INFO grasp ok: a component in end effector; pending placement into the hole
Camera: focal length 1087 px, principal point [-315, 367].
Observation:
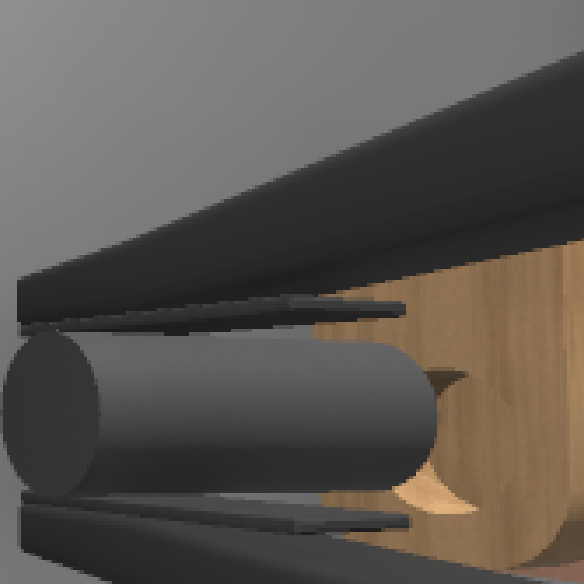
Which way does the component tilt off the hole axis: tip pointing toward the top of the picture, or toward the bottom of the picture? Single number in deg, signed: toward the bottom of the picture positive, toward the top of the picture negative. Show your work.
Tip at [367, 416]
30 mm back along its center line: [161, 414]
If it were straight, that would be at [178, 416]
The difference has a component of 1.9 px toward the top of the picture
At about 8.86 px/mm, that's 1.9 / 8.86 = 0.2 mm
Its back end leans asin(0.2 / 30) = 0° that way
Answer: 0
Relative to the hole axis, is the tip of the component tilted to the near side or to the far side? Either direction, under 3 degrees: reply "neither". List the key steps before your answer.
If it were straight, the component would be seen about 37° from end-on
It's seen about 42° from end-on
Its back end leans 42 - 37 = 5° to the far side, so its tip points to the near side
Answer: near side
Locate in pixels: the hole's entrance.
[441, 441]
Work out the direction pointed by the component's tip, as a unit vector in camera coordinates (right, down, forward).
[0.96, 0.02, 0.28]
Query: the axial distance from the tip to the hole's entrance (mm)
13.7 mm
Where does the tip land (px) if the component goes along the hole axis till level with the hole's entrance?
[444, 416]
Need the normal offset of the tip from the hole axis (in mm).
3.2 mm
